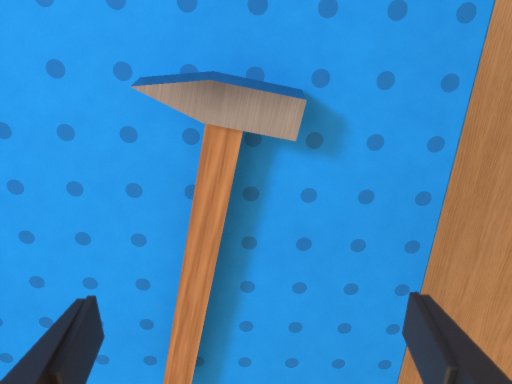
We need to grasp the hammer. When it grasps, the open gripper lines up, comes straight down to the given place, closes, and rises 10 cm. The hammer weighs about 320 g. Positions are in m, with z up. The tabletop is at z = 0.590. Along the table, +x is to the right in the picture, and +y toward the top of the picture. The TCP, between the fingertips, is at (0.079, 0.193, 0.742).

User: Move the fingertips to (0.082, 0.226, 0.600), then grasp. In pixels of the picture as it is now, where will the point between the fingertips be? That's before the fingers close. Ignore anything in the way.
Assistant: (256, 78)

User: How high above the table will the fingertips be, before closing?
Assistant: 0.010 m

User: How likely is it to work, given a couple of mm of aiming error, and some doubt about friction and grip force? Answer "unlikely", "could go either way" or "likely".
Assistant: unlikely

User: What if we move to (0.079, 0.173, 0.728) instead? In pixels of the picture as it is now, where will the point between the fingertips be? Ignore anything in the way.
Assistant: (252, 332)

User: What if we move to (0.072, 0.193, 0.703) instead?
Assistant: (230, 236)

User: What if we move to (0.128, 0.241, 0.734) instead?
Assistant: (460, 130)

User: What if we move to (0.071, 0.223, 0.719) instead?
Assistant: (222, 175)

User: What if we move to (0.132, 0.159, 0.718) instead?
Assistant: (403, 339)

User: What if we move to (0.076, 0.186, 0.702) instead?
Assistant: (242, 252)
